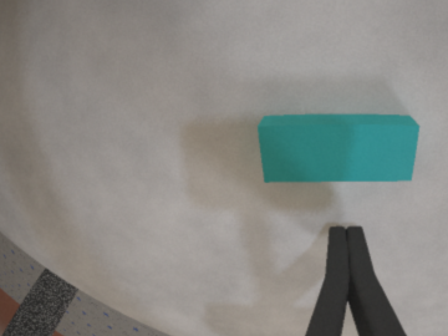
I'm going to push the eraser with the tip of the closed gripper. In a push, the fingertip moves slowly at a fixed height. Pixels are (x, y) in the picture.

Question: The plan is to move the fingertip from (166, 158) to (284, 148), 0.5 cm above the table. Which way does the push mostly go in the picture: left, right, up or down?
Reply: right

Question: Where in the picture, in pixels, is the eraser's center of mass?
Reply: (338, 147)

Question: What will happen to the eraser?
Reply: It slides along with almost no turn.
